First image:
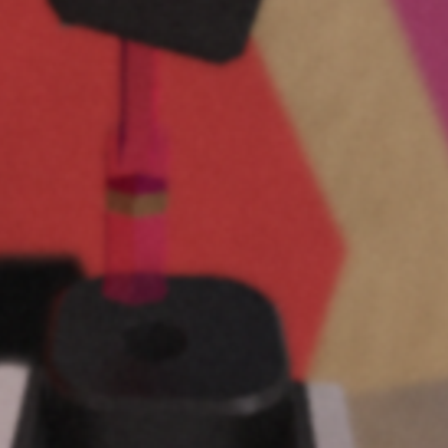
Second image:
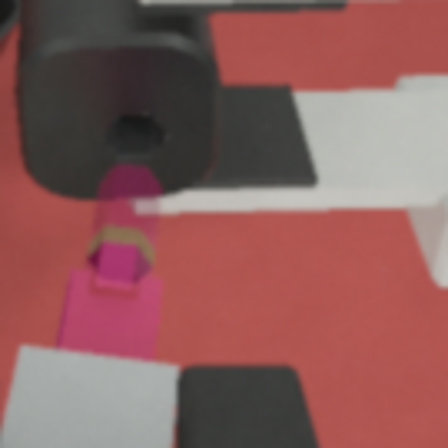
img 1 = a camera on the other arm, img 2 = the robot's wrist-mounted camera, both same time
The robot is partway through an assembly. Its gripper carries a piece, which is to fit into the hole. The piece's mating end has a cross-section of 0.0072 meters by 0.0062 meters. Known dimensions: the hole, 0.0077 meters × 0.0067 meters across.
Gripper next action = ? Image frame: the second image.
Tilt the piece's rear end 9° right, pivoting on its tip. Turn it 3° counterclockwise, as seen from its rear end. Shift the piece 0.8 mm right and 2.0 mm to the near side. Then slide it straight in.
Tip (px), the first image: [134, 290]
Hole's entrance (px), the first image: [152, 339]
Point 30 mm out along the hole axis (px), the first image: [161, 76]
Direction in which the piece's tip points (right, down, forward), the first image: [-0.02, 0.95, 0.32]
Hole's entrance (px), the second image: [134, 137]
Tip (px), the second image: [131, 184]
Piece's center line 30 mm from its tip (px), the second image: [96, 414]
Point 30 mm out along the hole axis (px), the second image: [149, 350]
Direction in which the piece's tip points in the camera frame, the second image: [0.15, -0.57, 0.81]
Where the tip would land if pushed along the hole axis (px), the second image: [129, 149]
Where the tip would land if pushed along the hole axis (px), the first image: [133, 335]
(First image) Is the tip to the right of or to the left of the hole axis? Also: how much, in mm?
Left, 2.1 mm
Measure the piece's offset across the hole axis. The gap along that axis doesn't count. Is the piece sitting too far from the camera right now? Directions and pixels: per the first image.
Yes
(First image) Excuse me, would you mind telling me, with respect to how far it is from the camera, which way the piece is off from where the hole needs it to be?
Too far from the camera
